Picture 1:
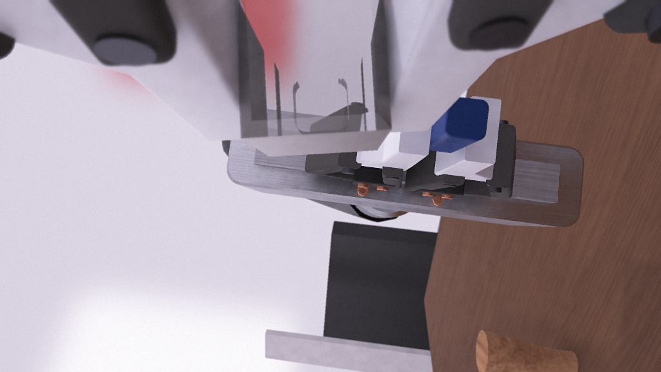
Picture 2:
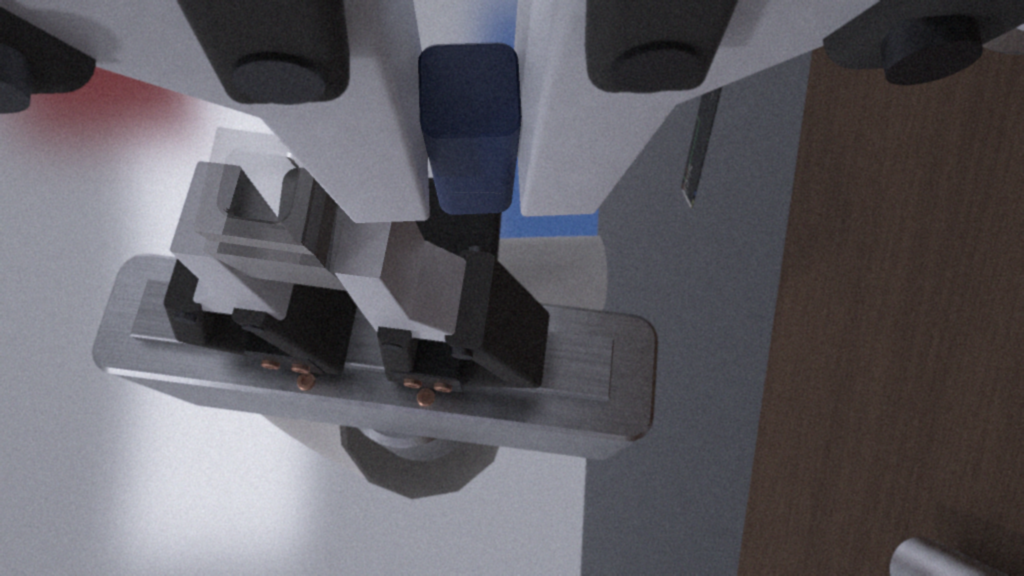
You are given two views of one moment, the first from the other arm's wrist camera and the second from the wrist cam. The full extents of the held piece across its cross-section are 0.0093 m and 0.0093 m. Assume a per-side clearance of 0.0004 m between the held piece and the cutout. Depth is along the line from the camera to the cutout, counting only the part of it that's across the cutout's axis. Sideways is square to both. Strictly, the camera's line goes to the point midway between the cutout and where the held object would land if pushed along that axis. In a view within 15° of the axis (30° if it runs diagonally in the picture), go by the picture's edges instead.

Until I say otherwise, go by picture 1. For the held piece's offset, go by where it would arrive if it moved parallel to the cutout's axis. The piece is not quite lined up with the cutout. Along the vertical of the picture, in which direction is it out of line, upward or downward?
Upward
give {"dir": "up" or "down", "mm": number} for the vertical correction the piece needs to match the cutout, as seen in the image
{"dir": "down", "mm": 1}
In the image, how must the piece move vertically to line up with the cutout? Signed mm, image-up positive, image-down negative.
-1 mm
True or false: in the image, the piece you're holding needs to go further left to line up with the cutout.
True
